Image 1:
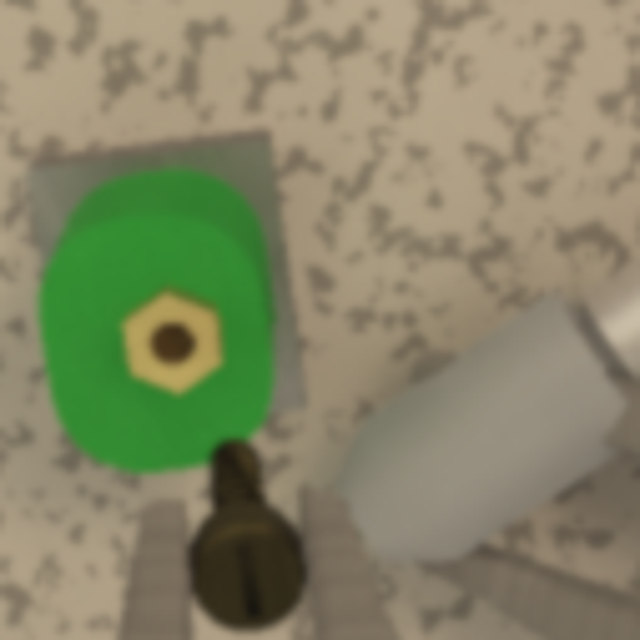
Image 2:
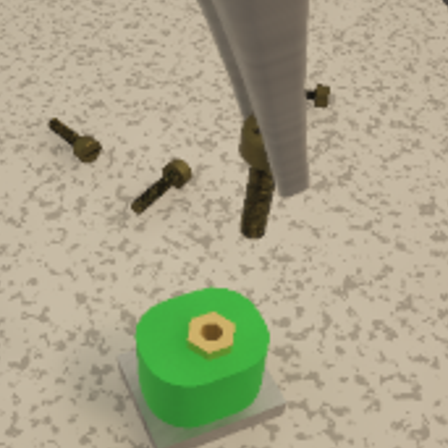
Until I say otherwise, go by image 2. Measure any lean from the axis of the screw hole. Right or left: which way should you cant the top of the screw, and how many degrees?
Left, 3 degrees
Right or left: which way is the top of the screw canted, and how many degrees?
Right, 3 degrees
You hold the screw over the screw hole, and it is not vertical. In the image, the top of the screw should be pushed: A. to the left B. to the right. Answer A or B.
A
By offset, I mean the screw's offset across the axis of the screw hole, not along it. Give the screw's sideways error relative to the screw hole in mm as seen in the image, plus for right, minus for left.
+6.4 mm
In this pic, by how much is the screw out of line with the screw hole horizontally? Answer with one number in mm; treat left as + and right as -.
-6.4 mm
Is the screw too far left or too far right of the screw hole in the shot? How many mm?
Right, 6.4 mm
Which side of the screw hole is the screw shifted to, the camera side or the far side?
The camera side, 6.6 mm.
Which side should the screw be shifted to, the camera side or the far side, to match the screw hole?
The far side, 6.6 mm.
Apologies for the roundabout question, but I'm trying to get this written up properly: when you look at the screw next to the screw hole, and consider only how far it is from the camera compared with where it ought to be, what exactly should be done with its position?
Move it farther from the camera
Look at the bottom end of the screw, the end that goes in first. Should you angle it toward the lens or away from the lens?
toward
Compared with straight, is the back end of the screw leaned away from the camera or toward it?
Toward the camera
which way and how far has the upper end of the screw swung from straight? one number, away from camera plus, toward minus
-4°
